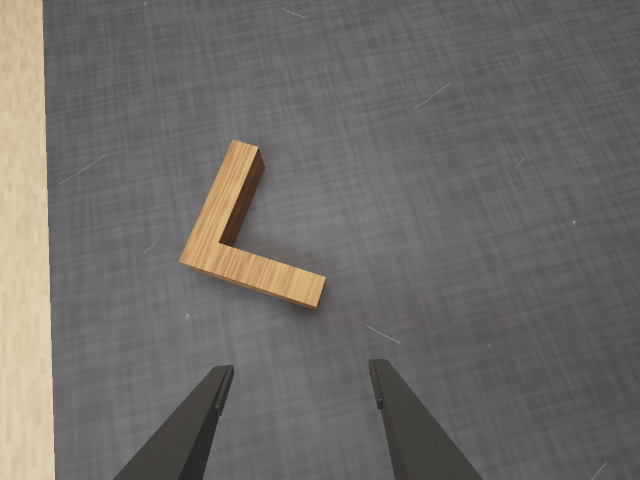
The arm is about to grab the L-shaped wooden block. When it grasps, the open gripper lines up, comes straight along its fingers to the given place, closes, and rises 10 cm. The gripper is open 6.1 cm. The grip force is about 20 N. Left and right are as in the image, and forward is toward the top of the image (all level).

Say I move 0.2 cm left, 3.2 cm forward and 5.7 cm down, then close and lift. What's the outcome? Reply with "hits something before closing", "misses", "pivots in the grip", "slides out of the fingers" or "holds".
slides out of the fingers

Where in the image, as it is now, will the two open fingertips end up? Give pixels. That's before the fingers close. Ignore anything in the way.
(255, 307) and (351, 303)

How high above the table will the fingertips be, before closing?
1.0 cm
